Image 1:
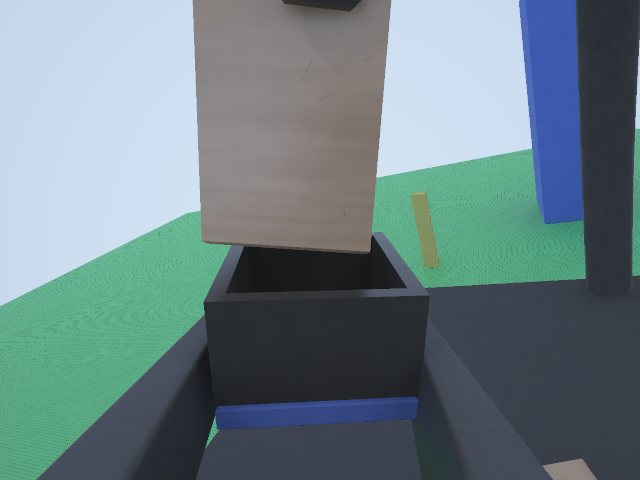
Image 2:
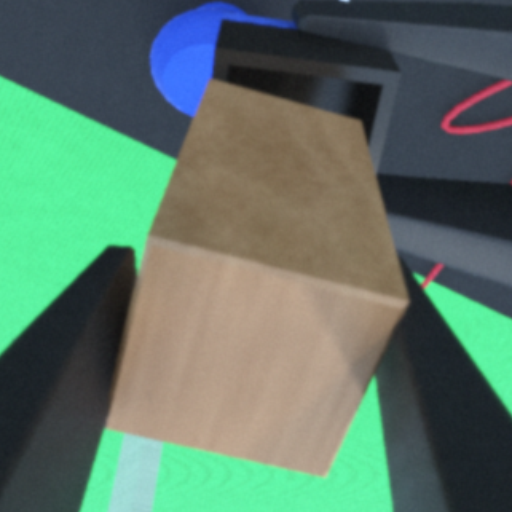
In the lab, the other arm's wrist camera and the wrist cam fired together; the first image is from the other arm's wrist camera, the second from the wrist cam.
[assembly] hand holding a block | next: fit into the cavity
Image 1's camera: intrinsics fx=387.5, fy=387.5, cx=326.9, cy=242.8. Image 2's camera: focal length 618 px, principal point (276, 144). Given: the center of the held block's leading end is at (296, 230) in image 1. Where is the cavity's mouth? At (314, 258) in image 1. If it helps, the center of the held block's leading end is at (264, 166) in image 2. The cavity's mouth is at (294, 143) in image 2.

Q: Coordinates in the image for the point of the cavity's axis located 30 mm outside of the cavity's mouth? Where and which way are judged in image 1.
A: (313, 135)
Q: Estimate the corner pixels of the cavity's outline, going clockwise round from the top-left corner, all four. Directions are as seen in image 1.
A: (247, 237), (373, 235), (407, 288), (225, 293)
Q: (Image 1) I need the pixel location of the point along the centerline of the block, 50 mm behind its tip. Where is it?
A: (303, 18)
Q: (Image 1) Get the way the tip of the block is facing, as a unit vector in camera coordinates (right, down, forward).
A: [-0.05, 0.96, 0.27]
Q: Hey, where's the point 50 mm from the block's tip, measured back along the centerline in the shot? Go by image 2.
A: (252, 293)
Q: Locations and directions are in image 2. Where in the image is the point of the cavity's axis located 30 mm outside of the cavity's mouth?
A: (299, 209)
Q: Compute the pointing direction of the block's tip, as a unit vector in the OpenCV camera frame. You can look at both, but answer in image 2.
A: [0.02, -0.41, 0.91]
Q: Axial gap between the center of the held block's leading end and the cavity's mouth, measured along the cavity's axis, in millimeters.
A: 5.6 mm
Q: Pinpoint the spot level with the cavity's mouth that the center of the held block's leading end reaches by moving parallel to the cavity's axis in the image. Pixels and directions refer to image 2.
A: (264, 155)
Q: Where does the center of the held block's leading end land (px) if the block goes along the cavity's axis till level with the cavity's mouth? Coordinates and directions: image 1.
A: (297, 250)
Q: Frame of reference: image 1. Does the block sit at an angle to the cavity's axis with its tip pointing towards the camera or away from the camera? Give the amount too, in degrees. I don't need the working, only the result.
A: Towards, 2°
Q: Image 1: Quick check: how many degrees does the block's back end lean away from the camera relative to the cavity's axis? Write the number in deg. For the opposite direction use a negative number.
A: 2
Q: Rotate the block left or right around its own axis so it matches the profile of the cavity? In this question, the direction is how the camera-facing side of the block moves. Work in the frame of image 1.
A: Right
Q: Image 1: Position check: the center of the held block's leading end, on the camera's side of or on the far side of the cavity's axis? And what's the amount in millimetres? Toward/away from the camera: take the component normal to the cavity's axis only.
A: Far side, 6.9 mm
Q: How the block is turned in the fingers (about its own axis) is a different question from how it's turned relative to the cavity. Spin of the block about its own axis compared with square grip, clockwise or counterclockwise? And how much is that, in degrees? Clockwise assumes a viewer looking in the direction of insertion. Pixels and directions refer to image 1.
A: Clockwise, 14°
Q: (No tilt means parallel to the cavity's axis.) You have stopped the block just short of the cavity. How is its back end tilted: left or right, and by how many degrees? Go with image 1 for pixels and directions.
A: Right, 3°
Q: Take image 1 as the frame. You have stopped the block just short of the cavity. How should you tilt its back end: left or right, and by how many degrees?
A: Left, 3°
